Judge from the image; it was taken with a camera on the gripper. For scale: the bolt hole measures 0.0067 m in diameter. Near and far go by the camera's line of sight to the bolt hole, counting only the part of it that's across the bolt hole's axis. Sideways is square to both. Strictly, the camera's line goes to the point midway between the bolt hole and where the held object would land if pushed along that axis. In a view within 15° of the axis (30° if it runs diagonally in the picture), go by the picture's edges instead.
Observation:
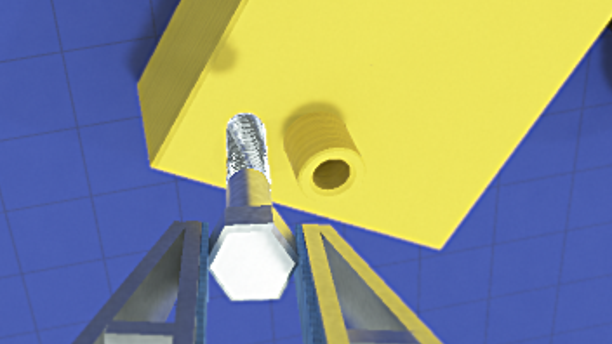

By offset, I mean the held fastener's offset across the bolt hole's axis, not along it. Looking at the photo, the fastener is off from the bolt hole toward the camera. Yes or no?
Yes

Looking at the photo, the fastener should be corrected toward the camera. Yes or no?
No

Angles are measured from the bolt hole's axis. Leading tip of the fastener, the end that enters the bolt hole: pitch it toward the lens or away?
Toward the lens

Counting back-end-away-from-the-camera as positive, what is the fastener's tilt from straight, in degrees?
-17 degrees

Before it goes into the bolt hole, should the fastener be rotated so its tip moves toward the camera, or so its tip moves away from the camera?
It should be rotated so its tip moves toward the camera.

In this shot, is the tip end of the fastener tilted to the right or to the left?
It's tilted to the right.

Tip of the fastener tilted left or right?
Right

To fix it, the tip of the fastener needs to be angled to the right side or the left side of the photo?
It needs to be angled to the left side.

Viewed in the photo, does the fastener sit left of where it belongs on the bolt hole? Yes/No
Yes

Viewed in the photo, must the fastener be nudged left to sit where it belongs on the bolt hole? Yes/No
No
